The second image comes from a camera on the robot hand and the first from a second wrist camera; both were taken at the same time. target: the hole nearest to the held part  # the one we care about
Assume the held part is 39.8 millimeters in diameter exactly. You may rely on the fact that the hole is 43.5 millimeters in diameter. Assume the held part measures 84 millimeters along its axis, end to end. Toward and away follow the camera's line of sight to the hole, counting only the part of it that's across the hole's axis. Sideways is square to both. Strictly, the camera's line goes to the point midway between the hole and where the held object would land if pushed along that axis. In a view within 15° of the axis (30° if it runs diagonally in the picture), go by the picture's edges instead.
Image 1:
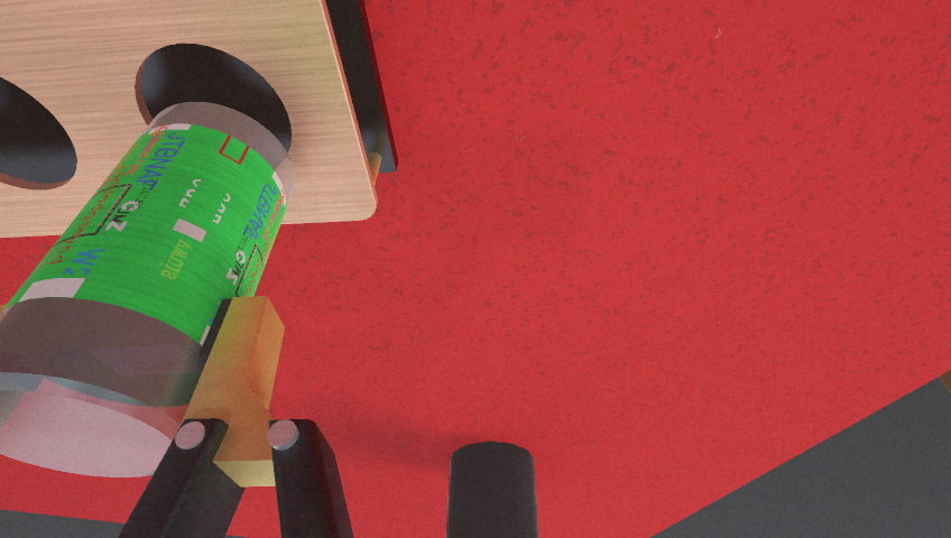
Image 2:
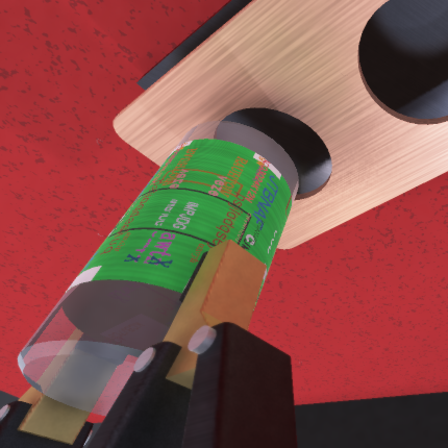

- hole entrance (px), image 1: (215, 118)
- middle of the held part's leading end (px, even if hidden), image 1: (226, 160)
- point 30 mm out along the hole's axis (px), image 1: (171, 177)
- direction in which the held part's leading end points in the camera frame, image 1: [0.00, -0.74, 0.67]
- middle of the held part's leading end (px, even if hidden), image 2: (243, 167)
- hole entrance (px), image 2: (274, 158)
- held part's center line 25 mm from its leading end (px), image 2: (218, 214)
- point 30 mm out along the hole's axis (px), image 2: (254, 212)
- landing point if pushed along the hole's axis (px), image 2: (251, 149)
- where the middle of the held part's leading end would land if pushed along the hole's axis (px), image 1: (239, 140)
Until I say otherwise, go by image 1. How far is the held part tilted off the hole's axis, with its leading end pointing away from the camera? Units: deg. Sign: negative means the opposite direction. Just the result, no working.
-1
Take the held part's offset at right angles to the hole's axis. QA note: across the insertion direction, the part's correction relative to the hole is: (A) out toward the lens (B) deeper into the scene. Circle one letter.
A
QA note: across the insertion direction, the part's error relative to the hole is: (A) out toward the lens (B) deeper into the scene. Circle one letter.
B
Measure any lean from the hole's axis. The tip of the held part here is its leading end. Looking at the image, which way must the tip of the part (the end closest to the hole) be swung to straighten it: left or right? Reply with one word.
right
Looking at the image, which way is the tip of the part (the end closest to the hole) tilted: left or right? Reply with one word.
left
